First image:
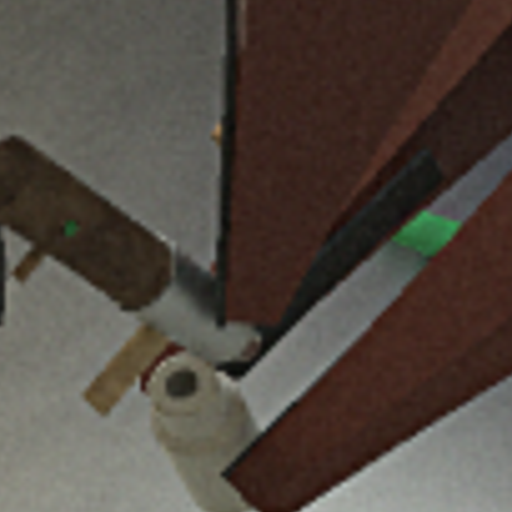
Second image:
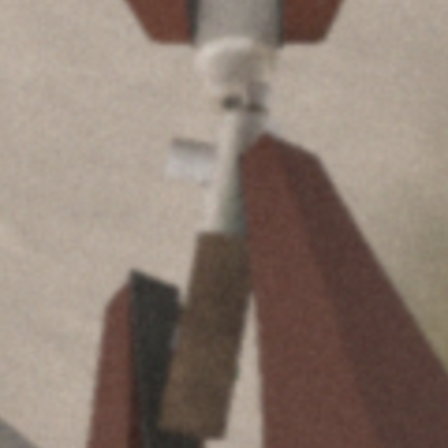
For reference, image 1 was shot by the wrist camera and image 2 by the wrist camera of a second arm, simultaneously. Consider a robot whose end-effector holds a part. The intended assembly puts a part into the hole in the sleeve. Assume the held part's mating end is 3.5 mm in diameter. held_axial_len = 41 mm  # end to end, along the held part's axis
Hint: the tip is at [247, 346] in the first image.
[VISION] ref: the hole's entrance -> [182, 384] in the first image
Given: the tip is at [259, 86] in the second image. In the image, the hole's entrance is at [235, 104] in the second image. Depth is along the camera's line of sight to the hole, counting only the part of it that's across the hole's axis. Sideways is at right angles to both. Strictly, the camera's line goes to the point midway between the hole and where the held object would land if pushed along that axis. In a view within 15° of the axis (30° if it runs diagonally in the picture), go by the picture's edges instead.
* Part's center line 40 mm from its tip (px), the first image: [11, 181]
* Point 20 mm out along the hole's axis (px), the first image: [131, 290]
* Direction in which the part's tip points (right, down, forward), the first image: [0.56, 0.40, 0.72]
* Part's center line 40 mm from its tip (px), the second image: [194, 420]
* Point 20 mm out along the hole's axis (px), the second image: [230, 240]
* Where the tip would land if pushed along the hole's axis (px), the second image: [260, 68]
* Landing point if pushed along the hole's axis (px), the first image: [253, 359]
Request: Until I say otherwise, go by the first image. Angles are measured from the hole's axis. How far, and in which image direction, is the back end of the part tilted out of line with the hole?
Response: 19° to the left
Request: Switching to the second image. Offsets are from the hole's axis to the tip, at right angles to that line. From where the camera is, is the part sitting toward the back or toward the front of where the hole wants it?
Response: front
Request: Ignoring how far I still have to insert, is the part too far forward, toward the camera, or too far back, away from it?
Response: It's too far forward.
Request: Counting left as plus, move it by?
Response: 3.0 mm
